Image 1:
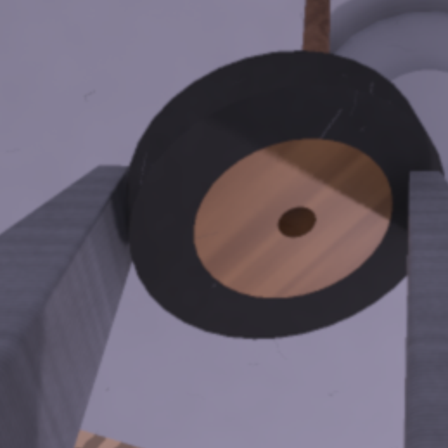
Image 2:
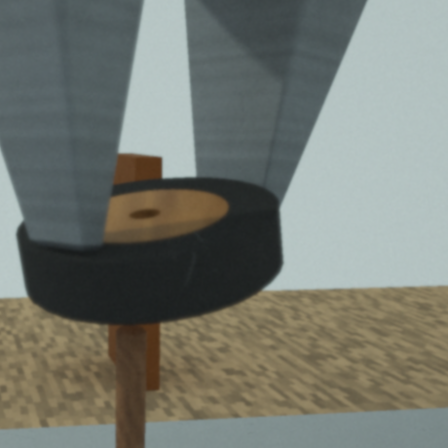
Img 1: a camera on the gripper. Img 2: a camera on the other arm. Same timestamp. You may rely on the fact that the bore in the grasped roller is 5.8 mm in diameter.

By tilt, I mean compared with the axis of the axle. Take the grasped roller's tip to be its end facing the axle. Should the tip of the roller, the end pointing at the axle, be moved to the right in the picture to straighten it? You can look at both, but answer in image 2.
No

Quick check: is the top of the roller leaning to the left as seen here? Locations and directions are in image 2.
Yes.

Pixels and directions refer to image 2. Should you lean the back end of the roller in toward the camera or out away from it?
away

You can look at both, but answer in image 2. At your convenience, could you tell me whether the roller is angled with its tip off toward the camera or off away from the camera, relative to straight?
Away

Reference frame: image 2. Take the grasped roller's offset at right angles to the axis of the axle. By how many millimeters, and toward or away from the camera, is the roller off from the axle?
2.5 mm away from the camera.
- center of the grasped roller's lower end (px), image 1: x=283, y=178
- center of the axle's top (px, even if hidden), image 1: x=312, y=144
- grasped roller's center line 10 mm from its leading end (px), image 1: x=295, y=217
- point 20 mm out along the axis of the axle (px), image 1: x=309, y=224
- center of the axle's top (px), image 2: x=131, y=327
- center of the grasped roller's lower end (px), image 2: x=151, y=271
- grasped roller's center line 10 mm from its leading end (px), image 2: x=145, y=220
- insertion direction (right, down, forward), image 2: [0.00, 0.99, 0.12]
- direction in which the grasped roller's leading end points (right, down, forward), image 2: [0.15, 0.94, 0.30]
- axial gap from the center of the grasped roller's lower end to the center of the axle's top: 10.2 mm
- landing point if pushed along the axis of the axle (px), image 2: x=151, y=325
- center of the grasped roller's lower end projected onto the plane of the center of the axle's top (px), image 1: x=286, y=140
